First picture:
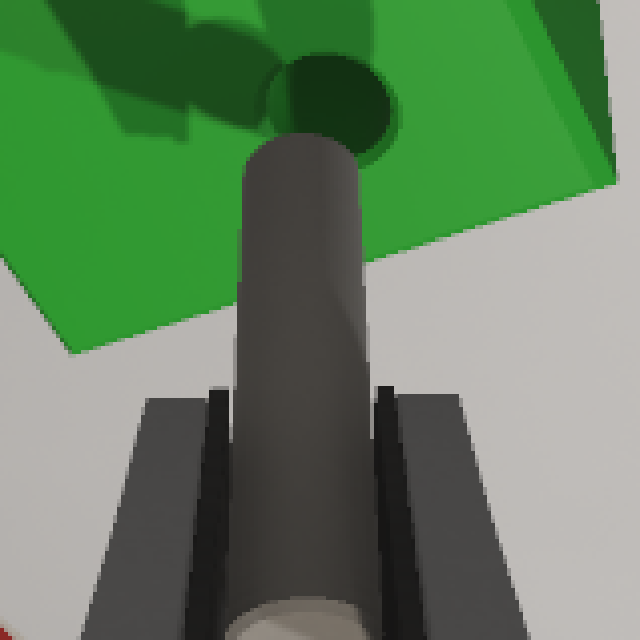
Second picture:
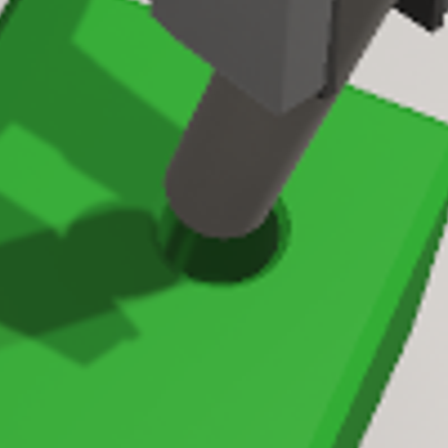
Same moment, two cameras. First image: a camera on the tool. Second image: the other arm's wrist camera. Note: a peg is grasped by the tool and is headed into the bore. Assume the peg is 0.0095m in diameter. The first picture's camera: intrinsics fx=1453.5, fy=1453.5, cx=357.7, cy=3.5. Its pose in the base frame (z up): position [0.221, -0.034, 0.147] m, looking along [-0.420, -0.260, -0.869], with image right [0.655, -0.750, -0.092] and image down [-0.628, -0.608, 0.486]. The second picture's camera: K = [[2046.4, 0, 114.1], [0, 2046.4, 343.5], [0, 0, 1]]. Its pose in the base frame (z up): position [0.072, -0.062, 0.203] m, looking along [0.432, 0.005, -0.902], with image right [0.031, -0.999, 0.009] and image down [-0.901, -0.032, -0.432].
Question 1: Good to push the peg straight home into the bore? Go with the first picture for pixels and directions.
No. Swing the peg's back end 8.8° left and 7.2° toward the camera, pivoting on its tip. Shift the peg 1.2 mm right and 0.6 mm toward the camera. Then guide it straight in.
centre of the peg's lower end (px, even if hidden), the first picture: (301, 171)
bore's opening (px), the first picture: (327, 113)
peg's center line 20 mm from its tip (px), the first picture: (302, 371)
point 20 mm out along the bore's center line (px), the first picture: (297, 262)
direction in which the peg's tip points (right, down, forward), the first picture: [-0.04, -0.61, 0.79]
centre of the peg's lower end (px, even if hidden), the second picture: (216, 191)
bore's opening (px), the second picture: (219, 226)
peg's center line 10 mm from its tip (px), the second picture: (247, 135)
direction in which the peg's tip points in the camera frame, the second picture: [-0.20, 0.39, 0.90]
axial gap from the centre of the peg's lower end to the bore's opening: 8.0 mm
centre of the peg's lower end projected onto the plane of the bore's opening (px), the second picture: (211, 236)
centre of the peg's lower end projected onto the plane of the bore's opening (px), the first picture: (312, 116)
